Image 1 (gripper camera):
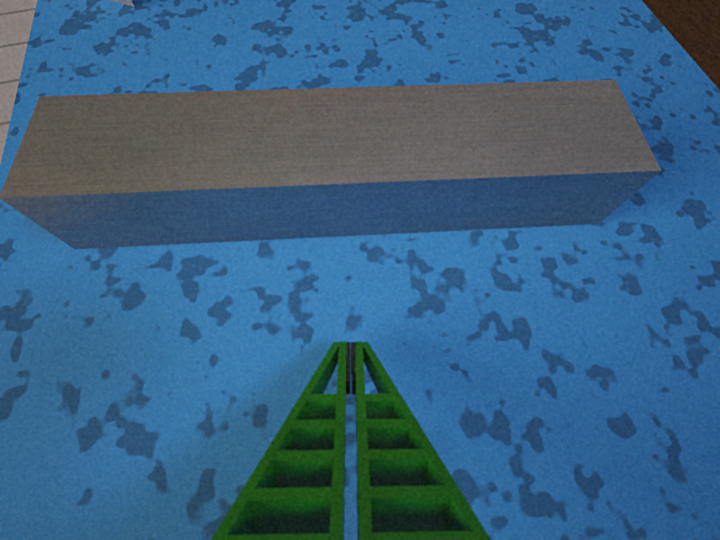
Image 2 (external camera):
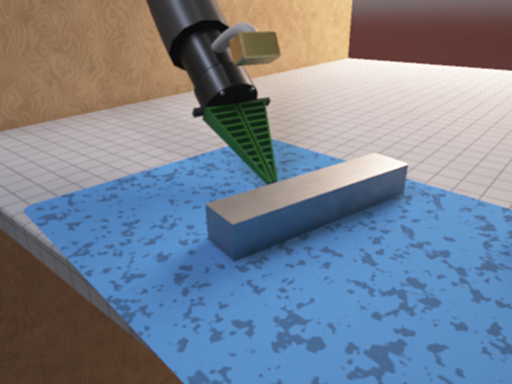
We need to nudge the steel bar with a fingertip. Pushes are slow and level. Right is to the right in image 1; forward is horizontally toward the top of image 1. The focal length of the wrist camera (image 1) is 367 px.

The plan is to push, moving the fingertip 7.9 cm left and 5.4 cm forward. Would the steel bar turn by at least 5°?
Yes.

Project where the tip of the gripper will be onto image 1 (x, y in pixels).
[125, 192]

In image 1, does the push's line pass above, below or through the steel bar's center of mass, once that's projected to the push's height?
Below it

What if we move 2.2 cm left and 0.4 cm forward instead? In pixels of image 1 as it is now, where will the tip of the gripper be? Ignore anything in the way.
[278, 333]
